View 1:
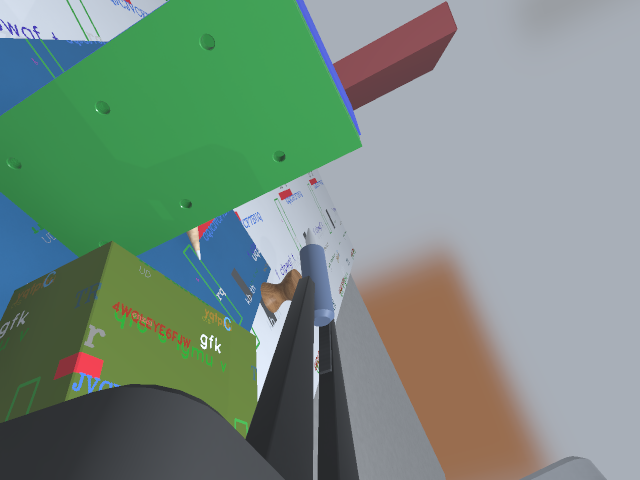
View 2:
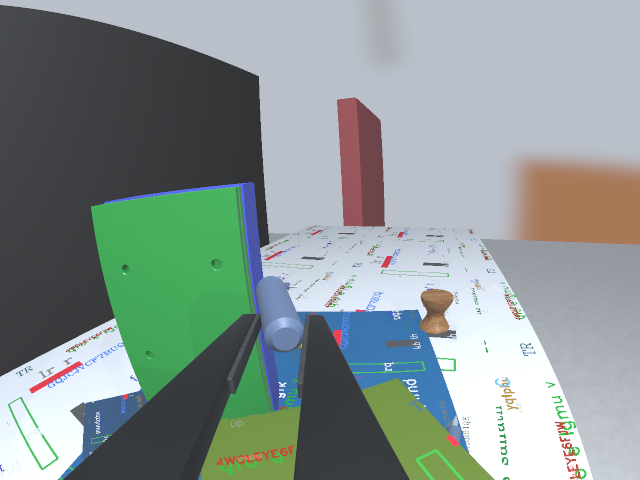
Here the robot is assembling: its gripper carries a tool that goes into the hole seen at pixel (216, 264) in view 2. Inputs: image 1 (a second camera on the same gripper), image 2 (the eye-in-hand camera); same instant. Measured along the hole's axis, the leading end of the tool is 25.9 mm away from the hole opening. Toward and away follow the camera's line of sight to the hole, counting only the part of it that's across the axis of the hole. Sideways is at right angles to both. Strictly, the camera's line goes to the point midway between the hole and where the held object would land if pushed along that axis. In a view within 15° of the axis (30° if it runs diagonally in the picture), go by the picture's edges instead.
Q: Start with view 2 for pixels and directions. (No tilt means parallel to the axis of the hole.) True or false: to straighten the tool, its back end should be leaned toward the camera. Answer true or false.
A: false
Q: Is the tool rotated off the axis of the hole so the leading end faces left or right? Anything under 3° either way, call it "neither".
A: left
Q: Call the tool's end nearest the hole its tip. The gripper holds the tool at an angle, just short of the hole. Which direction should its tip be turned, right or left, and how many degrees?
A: Right, 9 degrees
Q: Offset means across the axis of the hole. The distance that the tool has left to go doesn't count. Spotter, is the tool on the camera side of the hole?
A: Yes
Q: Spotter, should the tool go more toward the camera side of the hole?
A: No
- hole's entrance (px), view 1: [278, 156]
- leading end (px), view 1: [308, 228]
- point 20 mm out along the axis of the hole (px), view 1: [277, 175]
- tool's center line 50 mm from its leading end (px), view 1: [320, 314]
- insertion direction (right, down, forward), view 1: [-0.04, -0.61, 0.79]
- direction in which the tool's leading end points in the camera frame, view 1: [-0.11, -0.72, 0.68]
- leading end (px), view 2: [267, 276]
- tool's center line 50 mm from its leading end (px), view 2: [284, 333]
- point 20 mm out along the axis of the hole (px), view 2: [206, 277]
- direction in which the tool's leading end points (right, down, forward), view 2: [-0.26, -0.21, 0.94]
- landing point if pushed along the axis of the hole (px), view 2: [271, 260]
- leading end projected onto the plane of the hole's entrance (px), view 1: [307, 201]
